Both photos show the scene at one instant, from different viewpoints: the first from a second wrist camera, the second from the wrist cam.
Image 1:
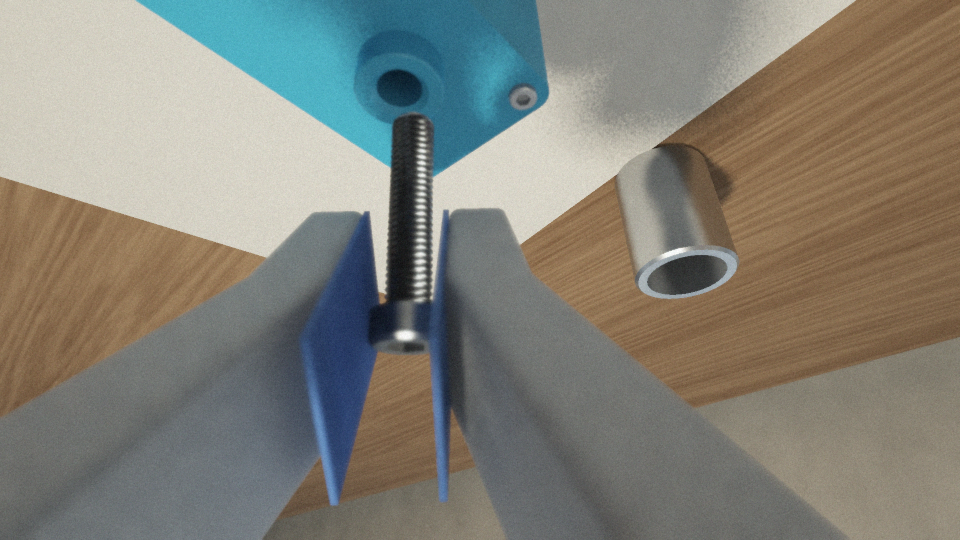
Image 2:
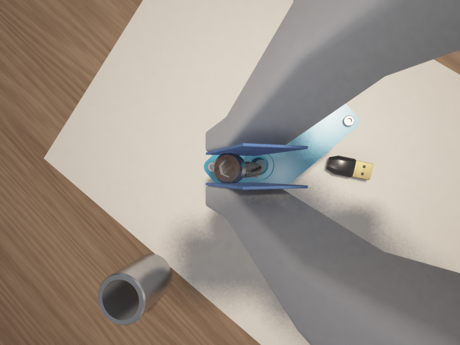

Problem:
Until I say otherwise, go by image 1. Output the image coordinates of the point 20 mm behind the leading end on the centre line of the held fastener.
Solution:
(410, 218)
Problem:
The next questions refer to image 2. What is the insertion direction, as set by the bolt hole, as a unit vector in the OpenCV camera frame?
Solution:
[0.19, 0.00, 0.98]
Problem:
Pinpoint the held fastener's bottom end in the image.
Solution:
(255, 170)
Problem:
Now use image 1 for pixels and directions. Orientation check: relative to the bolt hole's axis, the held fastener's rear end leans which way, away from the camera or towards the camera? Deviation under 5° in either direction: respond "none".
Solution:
Away
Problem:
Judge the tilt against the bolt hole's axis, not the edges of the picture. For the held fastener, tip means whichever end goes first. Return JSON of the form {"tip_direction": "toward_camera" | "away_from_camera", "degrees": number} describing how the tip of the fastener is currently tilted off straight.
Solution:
{"tip_direction": "toward_camera", "degrees": 10}
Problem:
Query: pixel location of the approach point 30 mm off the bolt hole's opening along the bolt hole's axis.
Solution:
(390, 215)
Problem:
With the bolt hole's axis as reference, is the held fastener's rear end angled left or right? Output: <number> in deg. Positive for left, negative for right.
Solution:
-1
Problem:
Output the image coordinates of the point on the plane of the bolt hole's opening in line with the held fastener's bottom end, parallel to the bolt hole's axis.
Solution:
(414, 96)
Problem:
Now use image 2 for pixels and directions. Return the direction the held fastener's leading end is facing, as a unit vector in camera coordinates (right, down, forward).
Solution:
[0.36, 0.00, 0.93]
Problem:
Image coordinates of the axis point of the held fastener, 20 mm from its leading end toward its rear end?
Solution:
(244, 169)
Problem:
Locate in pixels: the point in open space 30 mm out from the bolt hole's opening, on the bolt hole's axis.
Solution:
(253, 163)
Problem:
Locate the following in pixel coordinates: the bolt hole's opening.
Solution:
(258, 165)
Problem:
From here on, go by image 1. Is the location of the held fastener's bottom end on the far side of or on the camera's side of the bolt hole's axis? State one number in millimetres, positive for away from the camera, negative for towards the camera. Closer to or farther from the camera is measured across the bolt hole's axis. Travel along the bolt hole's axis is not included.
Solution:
0.4
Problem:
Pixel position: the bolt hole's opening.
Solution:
(399, 93)
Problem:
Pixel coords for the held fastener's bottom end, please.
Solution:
(413, 124)
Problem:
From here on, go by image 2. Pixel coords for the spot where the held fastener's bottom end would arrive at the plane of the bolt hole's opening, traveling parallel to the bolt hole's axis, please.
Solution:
(256, 170)
